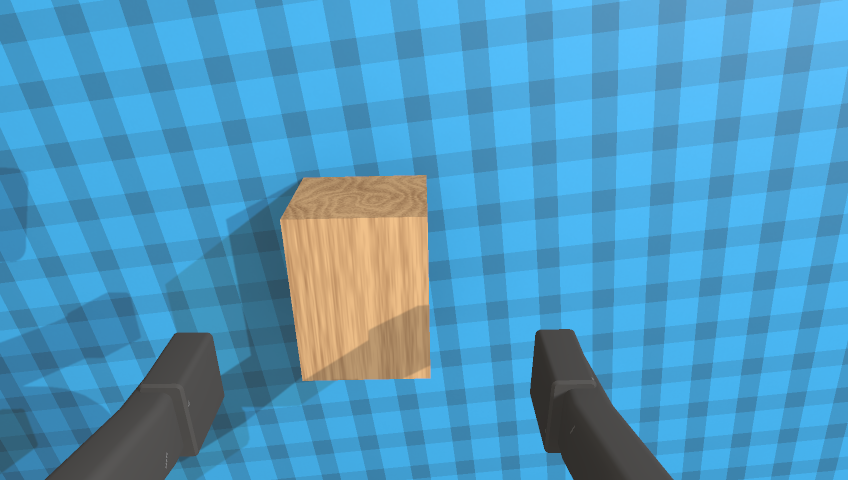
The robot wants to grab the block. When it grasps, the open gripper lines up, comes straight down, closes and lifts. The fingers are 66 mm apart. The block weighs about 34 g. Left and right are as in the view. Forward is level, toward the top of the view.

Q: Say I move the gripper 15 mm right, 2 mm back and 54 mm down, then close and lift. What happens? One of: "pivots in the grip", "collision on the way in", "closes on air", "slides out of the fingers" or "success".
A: collision on the way in

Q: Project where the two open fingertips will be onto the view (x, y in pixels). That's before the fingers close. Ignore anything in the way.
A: (330, 258) and (551, 256)

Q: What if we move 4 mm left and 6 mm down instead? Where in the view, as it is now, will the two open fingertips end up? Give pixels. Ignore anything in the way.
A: (212, 348) and (510, 345)

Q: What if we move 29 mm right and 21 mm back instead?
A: (361, 438) and (651, 436)

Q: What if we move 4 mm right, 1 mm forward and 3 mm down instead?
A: (241, 353) and (546, 350)

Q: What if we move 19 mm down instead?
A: (244, 315) and (518, 313)

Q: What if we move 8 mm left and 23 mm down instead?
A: (218, 306) and (484, 304)

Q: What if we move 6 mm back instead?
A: (223, 386) and (530, 383)

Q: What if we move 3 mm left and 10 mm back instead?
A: (214, 401) and (516, 399)
